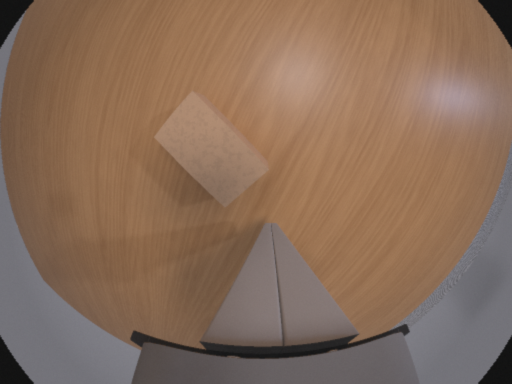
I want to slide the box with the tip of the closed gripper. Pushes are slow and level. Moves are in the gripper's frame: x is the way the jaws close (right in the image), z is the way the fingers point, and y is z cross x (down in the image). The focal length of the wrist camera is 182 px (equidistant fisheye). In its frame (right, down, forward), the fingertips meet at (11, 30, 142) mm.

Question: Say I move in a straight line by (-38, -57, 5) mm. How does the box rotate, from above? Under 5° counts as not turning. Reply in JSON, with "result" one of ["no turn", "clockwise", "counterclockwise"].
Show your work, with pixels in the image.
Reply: The push goes from (270, 230) to (217, 157).
In the image, it goes mostly up.
The center of mass is at (212, 148).
The push's line passes through the center of mass.
Pushing up, through the center of mass, slides it with almost no turn.
Answer: {"result": "no turn"}
